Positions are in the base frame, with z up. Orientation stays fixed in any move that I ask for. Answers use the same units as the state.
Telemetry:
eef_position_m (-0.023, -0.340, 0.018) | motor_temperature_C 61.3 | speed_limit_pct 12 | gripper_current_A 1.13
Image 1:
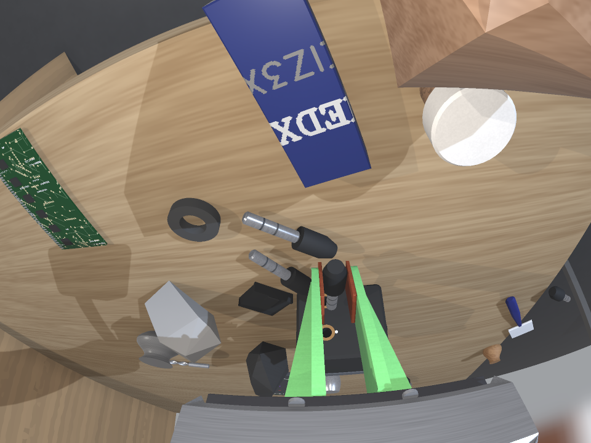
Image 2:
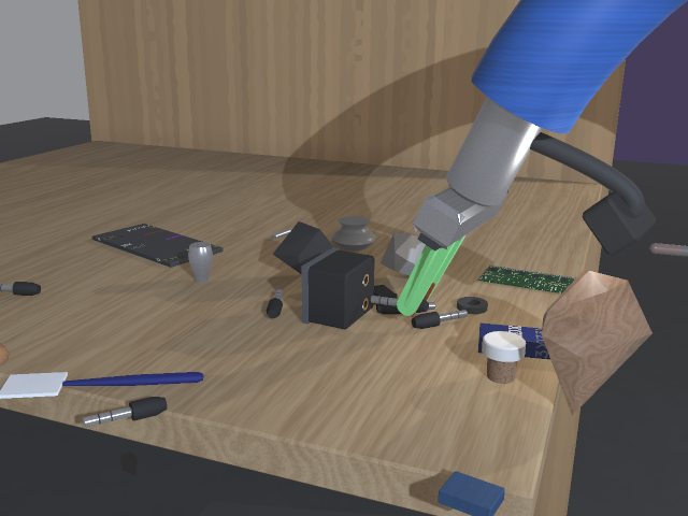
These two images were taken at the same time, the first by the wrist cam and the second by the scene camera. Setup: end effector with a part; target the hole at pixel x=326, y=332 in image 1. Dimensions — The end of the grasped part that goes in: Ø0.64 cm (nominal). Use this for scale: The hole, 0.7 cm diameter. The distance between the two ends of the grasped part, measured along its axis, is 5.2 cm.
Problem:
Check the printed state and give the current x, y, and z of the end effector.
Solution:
(-0.023, -0.340, 0.018)
